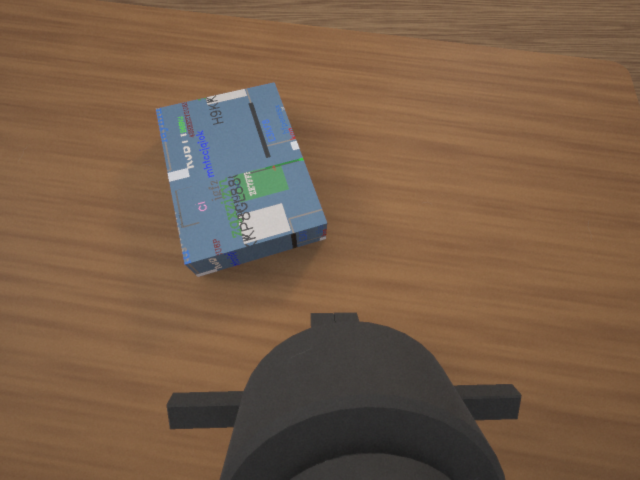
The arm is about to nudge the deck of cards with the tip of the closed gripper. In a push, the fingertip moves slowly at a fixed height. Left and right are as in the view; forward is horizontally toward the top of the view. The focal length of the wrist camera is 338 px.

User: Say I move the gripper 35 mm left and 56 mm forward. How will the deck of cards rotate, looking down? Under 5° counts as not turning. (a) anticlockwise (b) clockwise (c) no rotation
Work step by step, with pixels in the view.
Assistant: The push goes from [333, 321] to [263, 211].
In the view, it goes mostly up.
The center of mass is at [239, 172].
The push's line passes through the center of mass.
Pushing up, through the center of mass, slides it with almost no turn.
Answer: c
